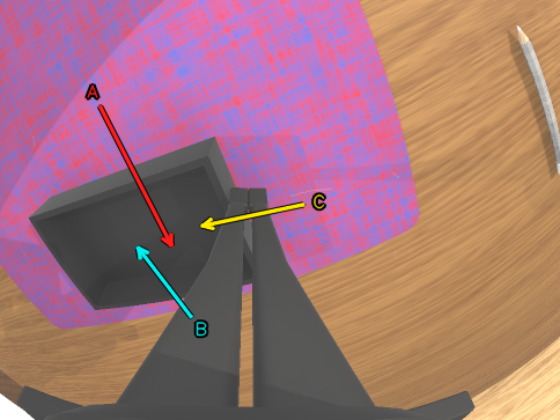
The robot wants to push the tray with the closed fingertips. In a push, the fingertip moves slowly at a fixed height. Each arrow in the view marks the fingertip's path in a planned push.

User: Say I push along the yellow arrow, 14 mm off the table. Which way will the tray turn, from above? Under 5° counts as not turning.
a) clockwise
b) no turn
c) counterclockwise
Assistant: b

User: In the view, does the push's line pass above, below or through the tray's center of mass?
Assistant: Through it

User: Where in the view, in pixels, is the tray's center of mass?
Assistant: (145, 234)

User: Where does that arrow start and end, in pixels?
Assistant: From (303, 204) to (202, 225)
